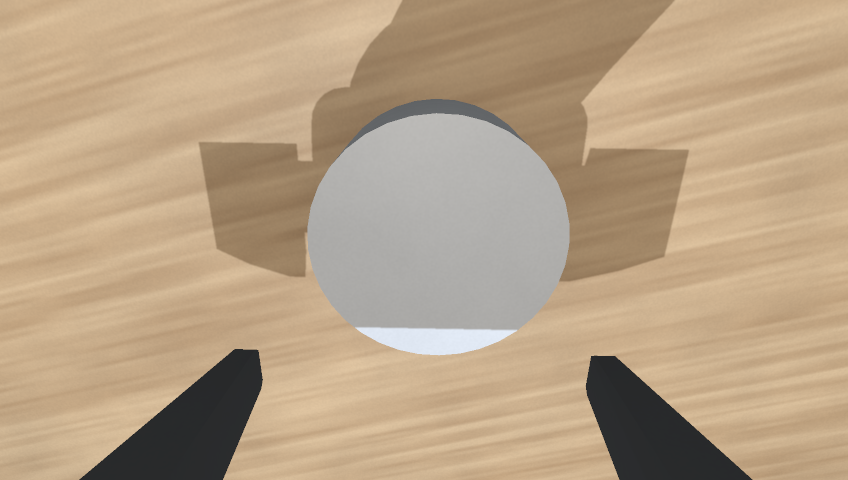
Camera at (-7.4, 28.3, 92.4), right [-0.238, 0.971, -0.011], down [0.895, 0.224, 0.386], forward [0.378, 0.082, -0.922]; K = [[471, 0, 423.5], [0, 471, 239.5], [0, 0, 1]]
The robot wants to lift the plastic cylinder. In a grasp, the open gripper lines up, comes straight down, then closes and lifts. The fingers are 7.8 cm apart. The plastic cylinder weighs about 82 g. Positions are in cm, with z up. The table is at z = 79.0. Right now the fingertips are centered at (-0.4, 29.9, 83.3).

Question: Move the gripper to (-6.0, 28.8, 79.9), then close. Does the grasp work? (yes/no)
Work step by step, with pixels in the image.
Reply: Open fingertips: (284, 100) and (589, 105)
Their height above the table: 0.9 cm
Way in: clear.
The fingers overlap it by 2.0 cm from their tips.
They meet a corner or a slope.
That's too steep for friction to hold.
Answer: no

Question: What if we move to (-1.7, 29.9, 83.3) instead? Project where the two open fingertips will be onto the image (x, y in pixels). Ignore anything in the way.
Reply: (266, 319) and (609, 326)
